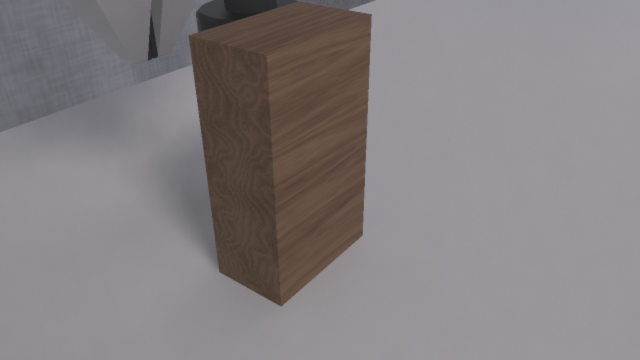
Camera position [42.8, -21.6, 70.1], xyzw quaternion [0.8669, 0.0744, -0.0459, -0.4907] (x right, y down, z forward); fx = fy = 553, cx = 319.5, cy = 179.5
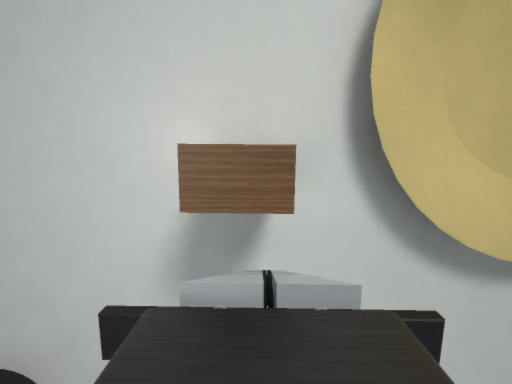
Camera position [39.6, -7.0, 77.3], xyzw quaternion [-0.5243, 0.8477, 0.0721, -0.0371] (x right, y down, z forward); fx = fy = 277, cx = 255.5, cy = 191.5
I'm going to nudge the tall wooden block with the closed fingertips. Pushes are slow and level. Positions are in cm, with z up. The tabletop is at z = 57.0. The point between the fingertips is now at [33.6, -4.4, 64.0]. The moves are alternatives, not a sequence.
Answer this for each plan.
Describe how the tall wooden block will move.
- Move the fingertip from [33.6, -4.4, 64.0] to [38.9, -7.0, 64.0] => It starts to tip over.
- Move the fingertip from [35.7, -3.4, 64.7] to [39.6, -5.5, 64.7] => It starts to tip over.
